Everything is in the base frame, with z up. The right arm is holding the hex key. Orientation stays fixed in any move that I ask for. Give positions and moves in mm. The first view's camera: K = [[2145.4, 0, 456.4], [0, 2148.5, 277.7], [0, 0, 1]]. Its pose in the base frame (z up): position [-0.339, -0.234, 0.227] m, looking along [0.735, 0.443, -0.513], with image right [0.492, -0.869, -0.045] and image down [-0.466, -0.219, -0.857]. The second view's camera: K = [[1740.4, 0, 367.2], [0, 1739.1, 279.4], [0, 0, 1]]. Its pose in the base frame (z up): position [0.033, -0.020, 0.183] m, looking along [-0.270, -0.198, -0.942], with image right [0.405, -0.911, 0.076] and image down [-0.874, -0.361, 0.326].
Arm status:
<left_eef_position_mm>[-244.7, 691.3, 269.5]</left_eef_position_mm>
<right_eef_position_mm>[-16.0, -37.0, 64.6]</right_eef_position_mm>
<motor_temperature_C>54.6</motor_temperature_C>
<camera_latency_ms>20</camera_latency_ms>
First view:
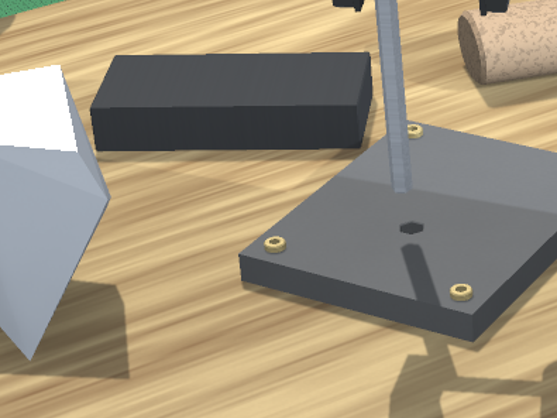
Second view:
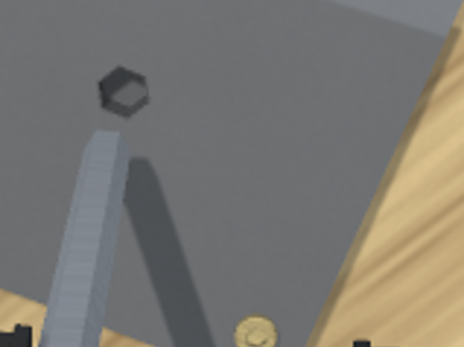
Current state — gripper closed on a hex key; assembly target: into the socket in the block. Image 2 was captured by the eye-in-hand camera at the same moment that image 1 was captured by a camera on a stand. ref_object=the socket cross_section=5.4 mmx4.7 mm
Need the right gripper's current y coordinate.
-37.0 mm

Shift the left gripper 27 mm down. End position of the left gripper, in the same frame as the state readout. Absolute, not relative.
[-244.7, 691.3, 242.5]

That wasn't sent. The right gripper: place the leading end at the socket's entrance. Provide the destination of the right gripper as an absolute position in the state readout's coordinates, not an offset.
[-12.9, -36.7, 53.8]
